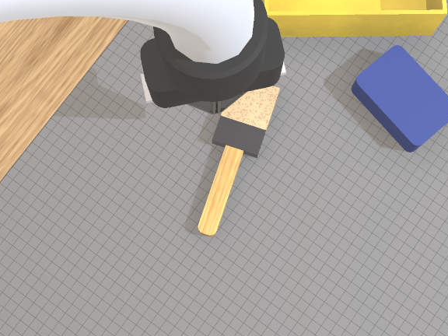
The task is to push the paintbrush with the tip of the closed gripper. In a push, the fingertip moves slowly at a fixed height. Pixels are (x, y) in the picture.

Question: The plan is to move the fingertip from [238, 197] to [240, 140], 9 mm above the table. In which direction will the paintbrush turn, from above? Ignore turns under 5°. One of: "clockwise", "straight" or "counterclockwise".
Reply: straight

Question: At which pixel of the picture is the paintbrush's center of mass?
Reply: [236, 143]

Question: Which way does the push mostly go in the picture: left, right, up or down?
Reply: up
